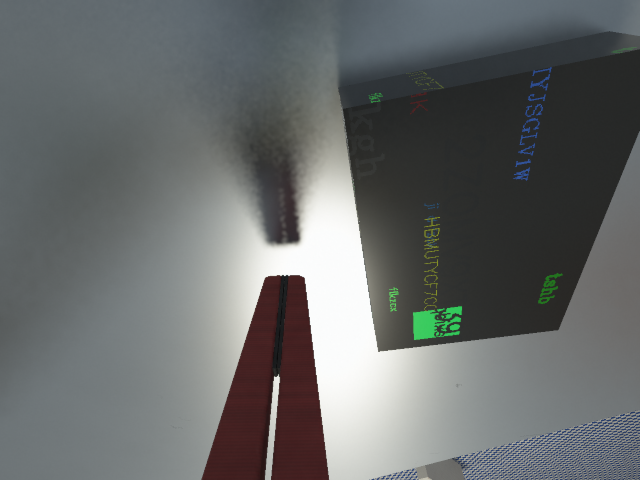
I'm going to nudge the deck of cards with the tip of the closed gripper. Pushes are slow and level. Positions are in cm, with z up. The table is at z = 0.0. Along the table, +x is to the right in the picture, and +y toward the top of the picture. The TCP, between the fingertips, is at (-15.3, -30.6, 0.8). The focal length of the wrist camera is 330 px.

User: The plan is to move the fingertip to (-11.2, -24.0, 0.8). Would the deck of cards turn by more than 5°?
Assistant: Yes

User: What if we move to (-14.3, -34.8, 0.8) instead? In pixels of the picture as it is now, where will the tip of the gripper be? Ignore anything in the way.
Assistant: (318, 356)
